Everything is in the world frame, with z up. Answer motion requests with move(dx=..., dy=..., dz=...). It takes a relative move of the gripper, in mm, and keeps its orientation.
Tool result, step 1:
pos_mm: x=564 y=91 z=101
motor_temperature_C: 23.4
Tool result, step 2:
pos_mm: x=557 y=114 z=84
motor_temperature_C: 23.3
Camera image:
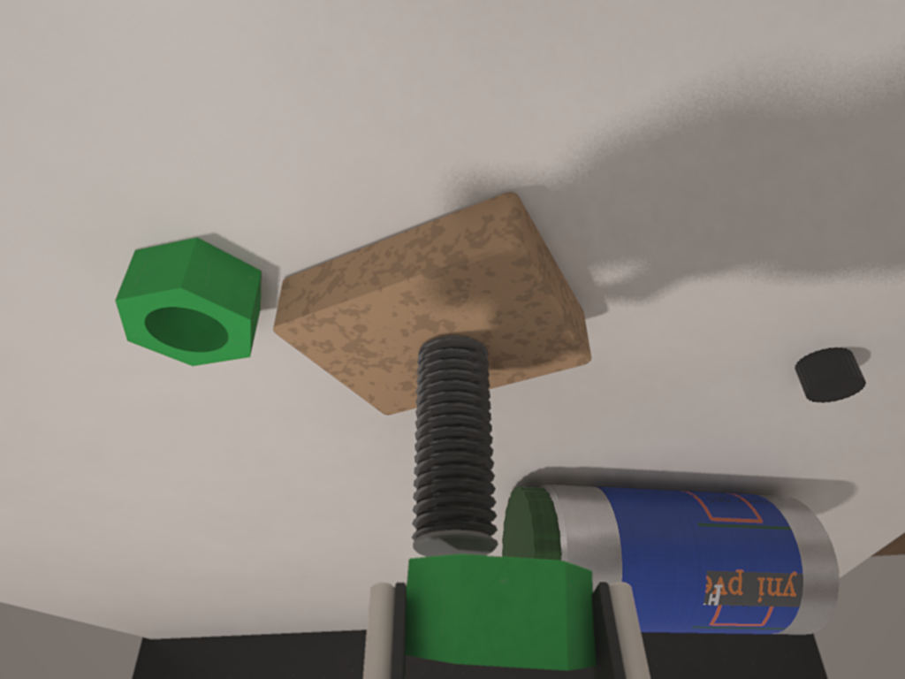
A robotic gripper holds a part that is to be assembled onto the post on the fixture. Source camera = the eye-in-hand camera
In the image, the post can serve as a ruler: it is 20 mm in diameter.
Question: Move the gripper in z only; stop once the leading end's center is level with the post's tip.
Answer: move(dx=0, dy=0, dz=-7)

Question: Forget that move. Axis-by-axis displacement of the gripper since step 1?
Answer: x=-7 y=23 z=-17
